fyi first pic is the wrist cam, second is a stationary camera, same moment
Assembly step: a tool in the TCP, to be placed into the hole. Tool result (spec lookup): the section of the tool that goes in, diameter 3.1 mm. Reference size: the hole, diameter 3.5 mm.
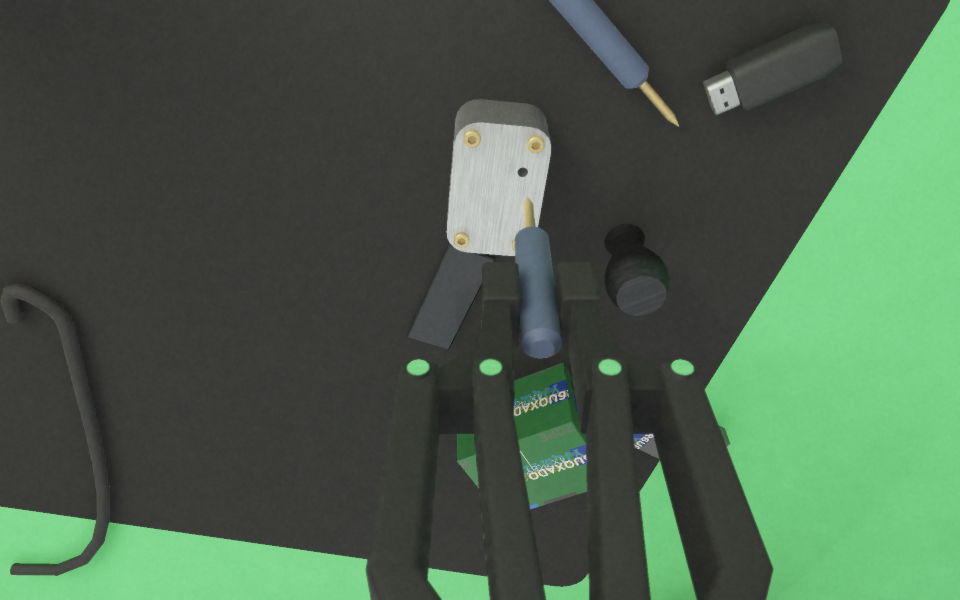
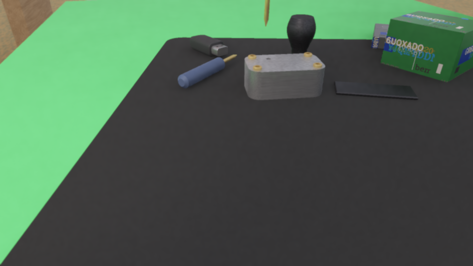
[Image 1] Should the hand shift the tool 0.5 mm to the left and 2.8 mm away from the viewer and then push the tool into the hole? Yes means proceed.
Yes. It's already straight, so go ahead.
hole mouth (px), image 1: x=522, y=172
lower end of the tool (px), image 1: x=527, y=197
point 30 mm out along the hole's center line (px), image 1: x=528, y=219
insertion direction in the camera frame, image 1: [-0.01, -0.61, 0.79]
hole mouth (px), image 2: x=268, y=58
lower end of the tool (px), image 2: x=265, y=26
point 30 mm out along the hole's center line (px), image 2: x=270, y=12
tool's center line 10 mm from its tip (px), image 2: x=266, y=10
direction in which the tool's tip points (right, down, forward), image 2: [-0.02, 0.85, 0.52]
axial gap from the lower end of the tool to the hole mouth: 21.6 mm
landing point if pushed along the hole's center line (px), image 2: x=264, y=59
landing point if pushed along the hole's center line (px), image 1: x=523, y=164
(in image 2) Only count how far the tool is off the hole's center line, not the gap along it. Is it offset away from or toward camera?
Toward
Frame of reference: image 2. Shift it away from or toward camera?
Away
